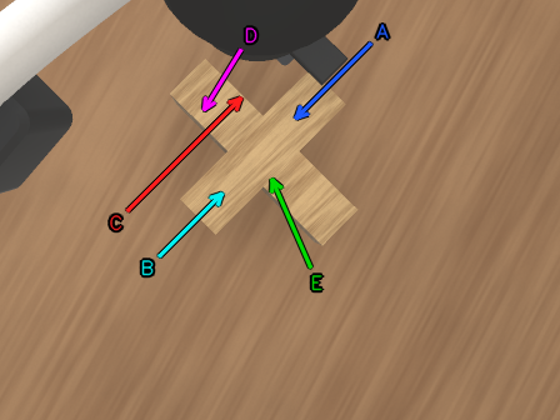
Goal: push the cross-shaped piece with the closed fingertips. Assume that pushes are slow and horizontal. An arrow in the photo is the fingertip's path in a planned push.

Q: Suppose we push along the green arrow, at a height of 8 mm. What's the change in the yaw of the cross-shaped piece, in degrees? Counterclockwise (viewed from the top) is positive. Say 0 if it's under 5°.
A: 7
